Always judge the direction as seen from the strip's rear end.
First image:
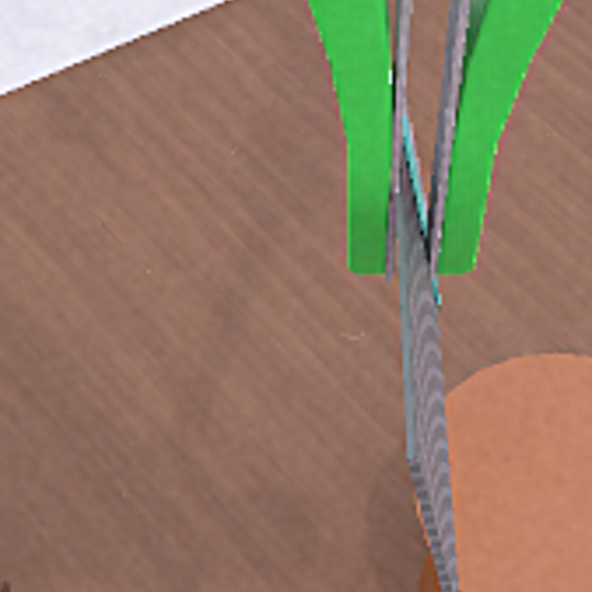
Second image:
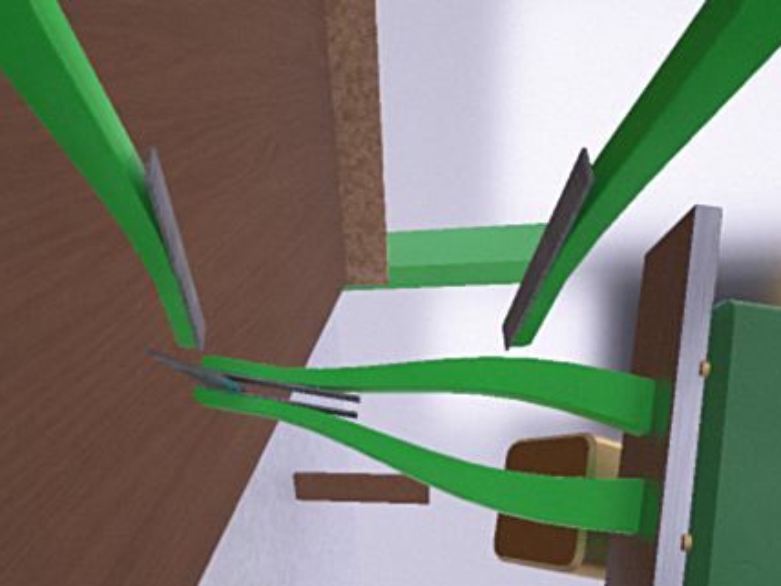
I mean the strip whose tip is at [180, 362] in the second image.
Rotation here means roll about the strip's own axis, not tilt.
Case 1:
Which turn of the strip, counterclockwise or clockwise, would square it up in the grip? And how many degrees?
clockwise, 12 deg

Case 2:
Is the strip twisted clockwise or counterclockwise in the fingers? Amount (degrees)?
counterclockwise, 12 deg
